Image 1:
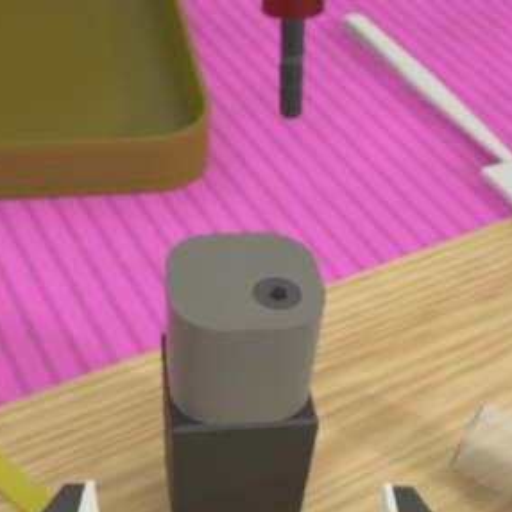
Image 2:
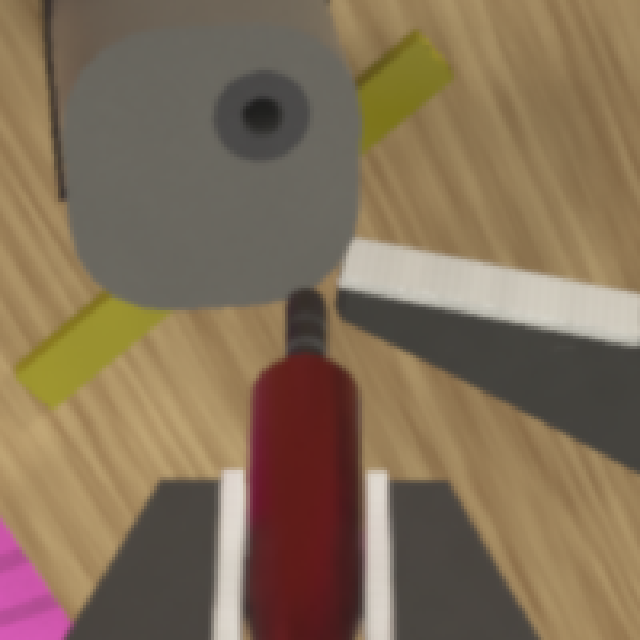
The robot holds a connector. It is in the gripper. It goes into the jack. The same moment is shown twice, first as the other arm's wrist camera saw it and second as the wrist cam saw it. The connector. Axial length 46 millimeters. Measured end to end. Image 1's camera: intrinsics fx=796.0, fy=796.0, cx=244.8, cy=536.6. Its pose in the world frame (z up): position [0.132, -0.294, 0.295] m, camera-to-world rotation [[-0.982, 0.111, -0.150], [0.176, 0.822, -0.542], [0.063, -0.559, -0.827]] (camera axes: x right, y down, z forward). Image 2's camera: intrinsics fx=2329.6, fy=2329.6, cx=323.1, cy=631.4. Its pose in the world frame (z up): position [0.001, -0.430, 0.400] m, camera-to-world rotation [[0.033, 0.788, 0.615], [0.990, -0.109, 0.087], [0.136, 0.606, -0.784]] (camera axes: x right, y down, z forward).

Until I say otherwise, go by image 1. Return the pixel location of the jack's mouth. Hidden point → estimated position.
[277, 293]

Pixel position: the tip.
[290, 116]

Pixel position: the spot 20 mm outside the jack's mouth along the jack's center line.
[289, 195]

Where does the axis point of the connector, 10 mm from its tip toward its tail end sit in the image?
[292, 42]

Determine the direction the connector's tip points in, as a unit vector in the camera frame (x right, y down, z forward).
[0.02, 0.66, 0.75]

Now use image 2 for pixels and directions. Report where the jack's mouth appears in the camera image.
[262, 116]

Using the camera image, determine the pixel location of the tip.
[306, 302]

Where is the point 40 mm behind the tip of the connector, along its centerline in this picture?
[303, 615]

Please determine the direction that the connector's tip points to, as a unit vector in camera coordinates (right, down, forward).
[0.00, -0.66, 0.75]

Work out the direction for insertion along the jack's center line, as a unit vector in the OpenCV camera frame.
[-0.14, -0.61, 0.78]

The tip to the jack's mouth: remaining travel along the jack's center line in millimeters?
33.3 mm

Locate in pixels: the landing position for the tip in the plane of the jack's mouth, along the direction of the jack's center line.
[260, 128]

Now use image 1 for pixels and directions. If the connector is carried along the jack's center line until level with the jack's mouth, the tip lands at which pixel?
[270, 293]

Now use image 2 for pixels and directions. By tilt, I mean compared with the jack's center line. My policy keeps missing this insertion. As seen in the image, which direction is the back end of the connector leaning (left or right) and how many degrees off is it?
Left, 8 degrees

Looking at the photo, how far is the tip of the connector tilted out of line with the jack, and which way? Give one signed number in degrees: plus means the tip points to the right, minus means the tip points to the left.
8°

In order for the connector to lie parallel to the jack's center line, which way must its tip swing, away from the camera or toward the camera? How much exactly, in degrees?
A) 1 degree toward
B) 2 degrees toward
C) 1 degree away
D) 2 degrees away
D

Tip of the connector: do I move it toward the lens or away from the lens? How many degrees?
Away from the lens, 2°

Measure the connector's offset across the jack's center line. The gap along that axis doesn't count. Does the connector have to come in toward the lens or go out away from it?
in

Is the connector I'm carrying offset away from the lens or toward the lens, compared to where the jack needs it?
It's offset away from the lens.
